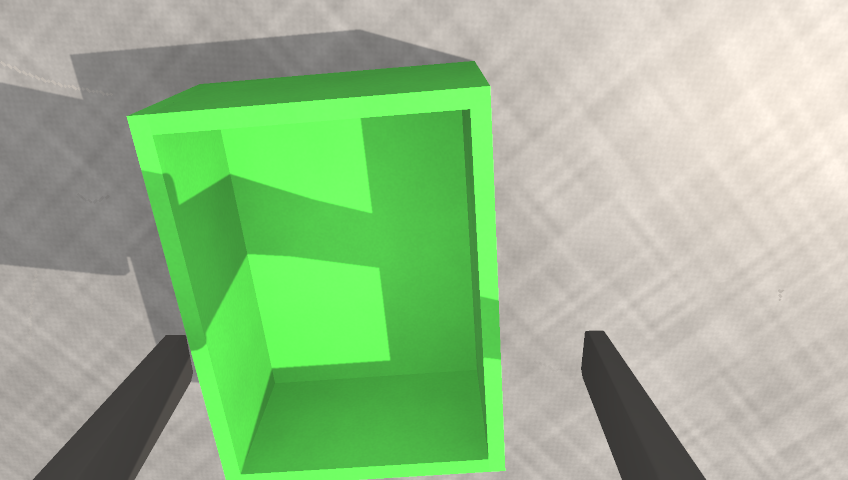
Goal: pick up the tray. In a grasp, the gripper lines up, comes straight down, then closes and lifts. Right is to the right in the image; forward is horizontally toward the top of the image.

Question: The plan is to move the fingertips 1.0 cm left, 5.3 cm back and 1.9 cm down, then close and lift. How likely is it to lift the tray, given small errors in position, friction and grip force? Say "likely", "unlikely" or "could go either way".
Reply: unlikely
